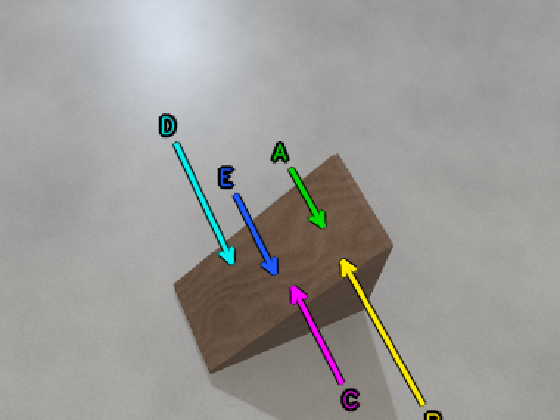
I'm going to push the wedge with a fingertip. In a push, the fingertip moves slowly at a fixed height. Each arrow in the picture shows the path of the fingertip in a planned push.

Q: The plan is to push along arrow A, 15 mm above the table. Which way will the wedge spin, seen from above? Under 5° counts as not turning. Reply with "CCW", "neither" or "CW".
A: CW

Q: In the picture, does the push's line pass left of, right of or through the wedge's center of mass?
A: Right of it

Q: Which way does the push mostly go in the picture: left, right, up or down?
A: down
